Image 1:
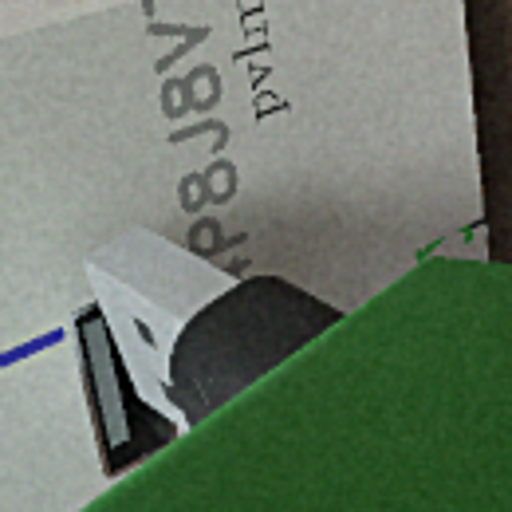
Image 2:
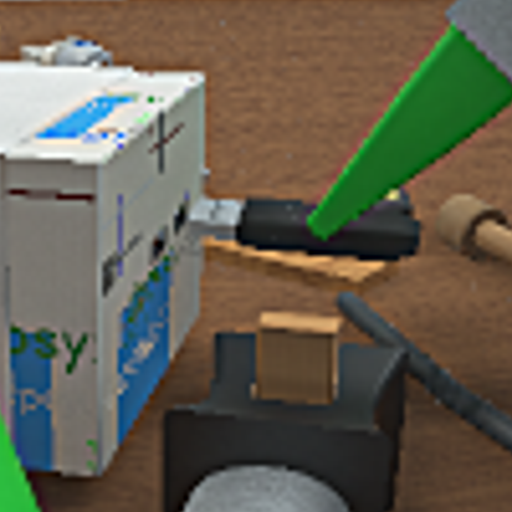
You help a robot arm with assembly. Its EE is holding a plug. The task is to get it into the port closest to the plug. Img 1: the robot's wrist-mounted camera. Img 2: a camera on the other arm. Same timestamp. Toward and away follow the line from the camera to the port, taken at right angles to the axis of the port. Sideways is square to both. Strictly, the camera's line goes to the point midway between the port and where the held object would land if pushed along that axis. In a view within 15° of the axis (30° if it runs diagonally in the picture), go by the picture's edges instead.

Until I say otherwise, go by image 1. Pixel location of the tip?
(139, 311)
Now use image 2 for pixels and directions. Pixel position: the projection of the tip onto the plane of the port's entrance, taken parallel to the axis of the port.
(185, 216)
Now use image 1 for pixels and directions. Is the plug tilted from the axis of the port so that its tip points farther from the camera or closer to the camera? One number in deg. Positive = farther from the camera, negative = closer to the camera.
-3
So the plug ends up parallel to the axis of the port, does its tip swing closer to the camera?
no
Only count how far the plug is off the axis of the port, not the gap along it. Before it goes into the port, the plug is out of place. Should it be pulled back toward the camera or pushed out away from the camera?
Pushed out
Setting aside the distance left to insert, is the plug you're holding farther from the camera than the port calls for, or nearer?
Nearer
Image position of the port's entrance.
(125, 381)
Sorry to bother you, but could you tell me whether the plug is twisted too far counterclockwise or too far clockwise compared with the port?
Counterclockwise
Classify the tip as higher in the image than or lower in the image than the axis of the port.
higher
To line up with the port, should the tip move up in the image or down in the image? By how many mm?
down, 4.2 mm
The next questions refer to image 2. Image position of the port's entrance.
(180, 217)
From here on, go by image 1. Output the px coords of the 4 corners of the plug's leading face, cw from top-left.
(78, 258), (140, 220), (195, 359), (138, 398)
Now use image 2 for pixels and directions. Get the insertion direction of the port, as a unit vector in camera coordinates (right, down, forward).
[-0.96, -0.06, 0.28]
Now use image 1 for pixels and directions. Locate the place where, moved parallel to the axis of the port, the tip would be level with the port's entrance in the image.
(126, 303)
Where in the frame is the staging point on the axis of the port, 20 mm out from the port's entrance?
(305, 499)
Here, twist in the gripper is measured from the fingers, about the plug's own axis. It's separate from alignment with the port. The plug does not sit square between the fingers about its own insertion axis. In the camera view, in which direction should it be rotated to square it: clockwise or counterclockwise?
Clockwise
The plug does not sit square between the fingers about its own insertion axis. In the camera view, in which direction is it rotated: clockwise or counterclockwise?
Counterclockwise
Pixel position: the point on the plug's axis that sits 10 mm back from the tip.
(228, 369)
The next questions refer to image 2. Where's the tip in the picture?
(192, 216)
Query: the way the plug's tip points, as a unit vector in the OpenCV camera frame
[-0.94, -0.08, 0.33]
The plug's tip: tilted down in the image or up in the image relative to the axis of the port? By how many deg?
up, 1 degree
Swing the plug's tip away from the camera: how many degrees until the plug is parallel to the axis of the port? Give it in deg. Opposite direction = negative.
-3
